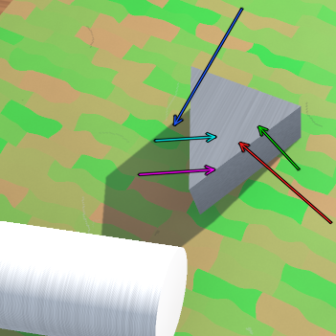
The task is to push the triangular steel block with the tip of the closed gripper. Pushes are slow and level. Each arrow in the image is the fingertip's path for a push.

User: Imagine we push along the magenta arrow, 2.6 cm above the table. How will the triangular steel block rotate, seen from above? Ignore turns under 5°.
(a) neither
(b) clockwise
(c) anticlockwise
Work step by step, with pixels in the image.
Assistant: The push goes from (139, 174) to (213, 169).
In the image, it goes mostly right.
The center of mass is at (231, 134). Projected to the push's height, it's at (228, 124).
The push's line passes below the center of mass.
Pushing right, below the center of mass, turns it counterclockwise.
Answer: c
